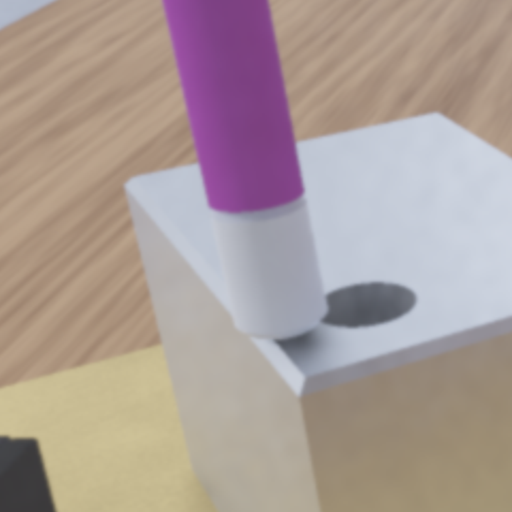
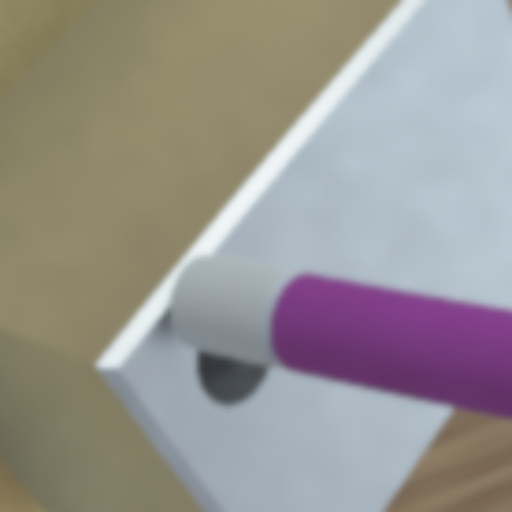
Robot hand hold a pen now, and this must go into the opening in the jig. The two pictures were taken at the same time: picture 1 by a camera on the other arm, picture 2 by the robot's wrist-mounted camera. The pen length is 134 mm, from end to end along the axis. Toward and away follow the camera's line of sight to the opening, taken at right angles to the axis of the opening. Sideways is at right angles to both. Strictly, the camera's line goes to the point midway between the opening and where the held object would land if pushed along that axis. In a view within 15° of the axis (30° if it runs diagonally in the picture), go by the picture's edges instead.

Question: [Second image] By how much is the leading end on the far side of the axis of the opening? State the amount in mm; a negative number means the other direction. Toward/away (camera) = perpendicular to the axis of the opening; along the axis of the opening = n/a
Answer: -8.2
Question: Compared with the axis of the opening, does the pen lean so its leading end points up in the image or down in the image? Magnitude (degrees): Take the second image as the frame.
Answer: down, 4 deg
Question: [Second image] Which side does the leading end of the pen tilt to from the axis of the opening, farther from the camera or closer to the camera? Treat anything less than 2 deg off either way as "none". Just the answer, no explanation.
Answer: closer
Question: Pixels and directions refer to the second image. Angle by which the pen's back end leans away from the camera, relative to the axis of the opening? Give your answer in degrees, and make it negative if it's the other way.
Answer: 2
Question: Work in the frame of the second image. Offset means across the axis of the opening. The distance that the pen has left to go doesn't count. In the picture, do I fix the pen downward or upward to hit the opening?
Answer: Fix it downward in the picture.
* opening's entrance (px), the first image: (365, 304)
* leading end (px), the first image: (283, 325)
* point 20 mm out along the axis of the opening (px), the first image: (337, 119)
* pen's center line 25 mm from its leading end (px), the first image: (232, 77)
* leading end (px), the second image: (195, 299)
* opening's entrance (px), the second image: (236, 353)
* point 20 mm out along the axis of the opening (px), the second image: (388, 402)
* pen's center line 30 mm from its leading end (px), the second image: (453, 353)
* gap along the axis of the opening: 0.6 mm
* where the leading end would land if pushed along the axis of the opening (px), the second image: (191, 298)
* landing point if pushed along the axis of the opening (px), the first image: (284, 330)
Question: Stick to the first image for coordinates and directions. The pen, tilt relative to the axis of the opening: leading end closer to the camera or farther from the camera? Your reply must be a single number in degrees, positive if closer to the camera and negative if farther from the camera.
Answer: 5
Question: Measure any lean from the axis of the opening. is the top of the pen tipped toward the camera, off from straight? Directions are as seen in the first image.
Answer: no
